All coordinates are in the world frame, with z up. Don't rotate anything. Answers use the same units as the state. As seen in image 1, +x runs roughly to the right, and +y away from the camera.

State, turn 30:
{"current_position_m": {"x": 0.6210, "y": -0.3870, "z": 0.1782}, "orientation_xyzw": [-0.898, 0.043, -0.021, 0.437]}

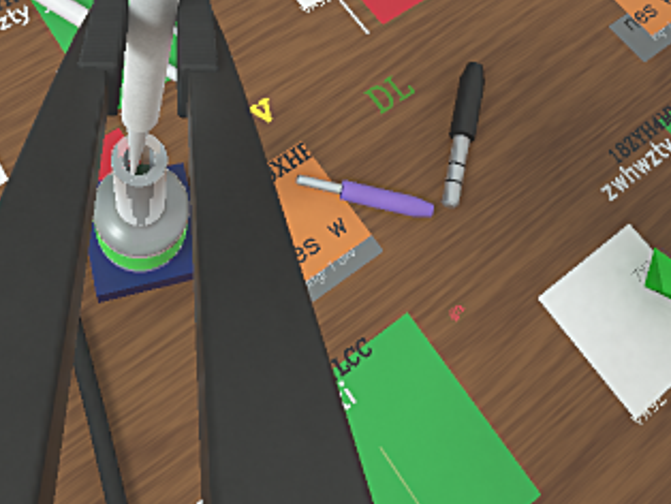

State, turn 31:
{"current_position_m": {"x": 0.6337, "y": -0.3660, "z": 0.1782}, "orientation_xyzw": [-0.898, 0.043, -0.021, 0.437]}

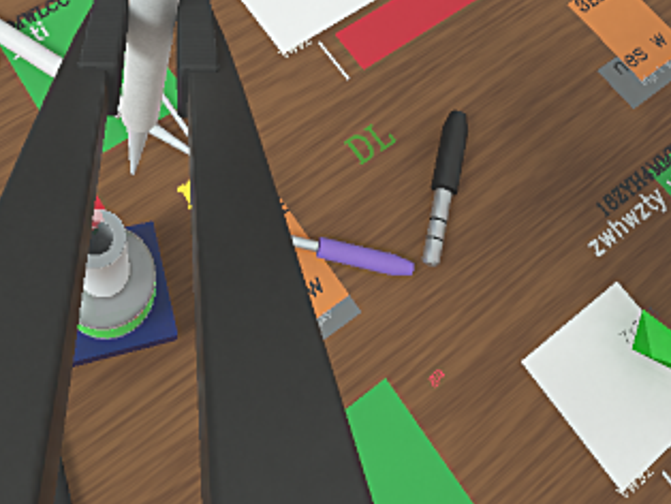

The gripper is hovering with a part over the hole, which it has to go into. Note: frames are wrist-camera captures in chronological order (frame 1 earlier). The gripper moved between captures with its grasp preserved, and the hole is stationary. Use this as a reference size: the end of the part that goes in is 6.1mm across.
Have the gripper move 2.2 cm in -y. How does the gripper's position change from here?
{"x": 0.0000, "y": -0.0220, "z": 0.0000}
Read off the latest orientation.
[-0.898, 0.043, -0.021, 0.437]
